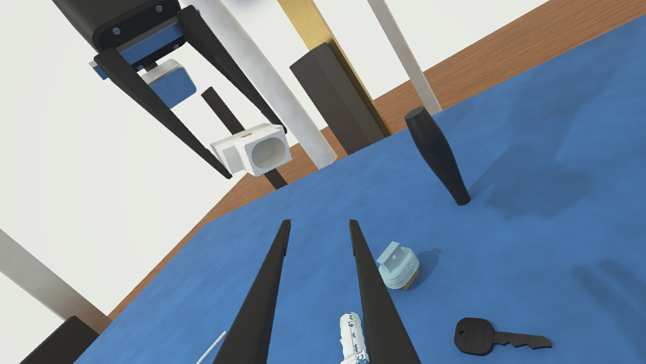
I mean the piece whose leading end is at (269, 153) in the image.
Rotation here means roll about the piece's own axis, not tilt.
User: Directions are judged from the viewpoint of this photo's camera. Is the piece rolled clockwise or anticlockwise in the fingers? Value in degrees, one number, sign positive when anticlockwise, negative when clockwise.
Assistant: -15

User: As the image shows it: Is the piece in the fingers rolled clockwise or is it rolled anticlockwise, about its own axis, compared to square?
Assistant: clockwise
